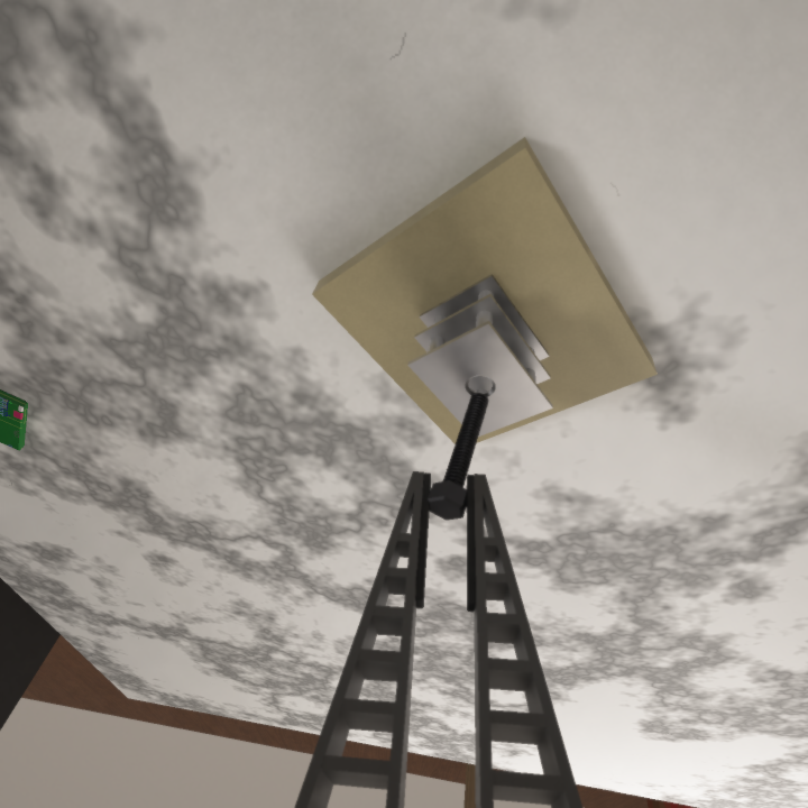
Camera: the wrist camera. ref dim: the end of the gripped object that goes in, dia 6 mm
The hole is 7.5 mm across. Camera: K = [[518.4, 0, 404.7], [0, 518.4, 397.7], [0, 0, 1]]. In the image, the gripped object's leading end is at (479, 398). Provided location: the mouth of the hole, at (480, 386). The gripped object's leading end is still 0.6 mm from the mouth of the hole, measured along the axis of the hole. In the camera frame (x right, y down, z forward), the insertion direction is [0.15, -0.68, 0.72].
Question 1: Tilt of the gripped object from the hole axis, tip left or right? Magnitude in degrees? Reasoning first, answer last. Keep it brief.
Tip at (479, 398)
30 mm back along its center line: (457, 471)
If it were straight, that would be at (474, 472)
The difference has a component of 17.4 px left
At about 3.63 px/mm, that's 17.4 / 3.63 = 4.8 mm
Its rear end leans asin(4.8 / 30) = 9° that way, so its tip points right
Final answer: Right, 9°
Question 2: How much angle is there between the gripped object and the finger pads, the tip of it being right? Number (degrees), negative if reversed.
13
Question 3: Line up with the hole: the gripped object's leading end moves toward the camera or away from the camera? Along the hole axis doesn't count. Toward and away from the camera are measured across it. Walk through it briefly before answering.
Tip at (479, 398), hole at (480, 386)
Gap along the axis ≈ 0.6 mm
Pushed straight in, it lands at (480, 397)
Its miss has a component of 11.0 px away from the camera
Scale that way ≈ 2.34 px/mm
Offset = 11.0 / 2.34 = 4.7 mm
Final answer: Toward
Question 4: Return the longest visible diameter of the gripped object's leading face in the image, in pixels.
18 px
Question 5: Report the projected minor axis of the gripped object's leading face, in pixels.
13 px
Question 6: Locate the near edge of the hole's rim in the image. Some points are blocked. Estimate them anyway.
(481, 377)
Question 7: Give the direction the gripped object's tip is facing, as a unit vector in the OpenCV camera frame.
[0.31, -0.67, 0.67]
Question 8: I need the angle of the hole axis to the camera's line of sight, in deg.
42°
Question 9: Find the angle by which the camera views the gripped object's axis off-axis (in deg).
45°
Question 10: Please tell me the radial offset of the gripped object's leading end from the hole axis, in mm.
4.7 mm
